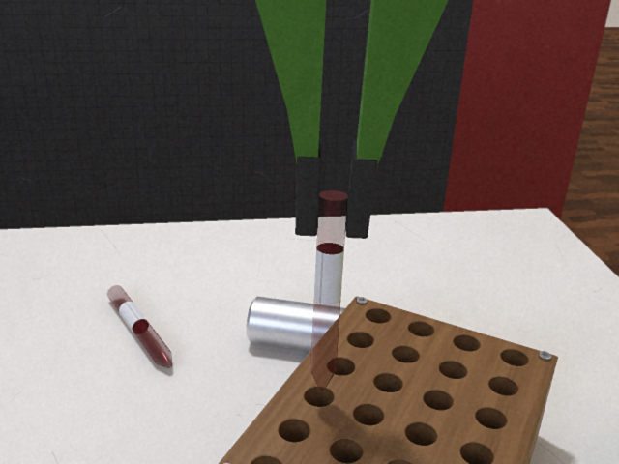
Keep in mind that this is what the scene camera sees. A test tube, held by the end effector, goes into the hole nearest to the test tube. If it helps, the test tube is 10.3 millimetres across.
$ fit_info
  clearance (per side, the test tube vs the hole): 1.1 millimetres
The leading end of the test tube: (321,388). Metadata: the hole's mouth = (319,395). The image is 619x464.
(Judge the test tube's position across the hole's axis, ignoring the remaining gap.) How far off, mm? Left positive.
-1.0 mm
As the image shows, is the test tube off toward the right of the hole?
Yes
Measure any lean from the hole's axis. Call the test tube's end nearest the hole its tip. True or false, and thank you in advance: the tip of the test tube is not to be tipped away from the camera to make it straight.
False
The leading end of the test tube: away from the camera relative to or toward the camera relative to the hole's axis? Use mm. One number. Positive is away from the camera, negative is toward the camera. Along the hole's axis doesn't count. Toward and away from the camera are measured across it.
-5.4
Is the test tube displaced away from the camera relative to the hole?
No
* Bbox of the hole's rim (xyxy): [304, 386, 334, 406]
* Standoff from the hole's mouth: 8.7 mm
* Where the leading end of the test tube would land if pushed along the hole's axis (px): (321,404)
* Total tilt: 4.3°
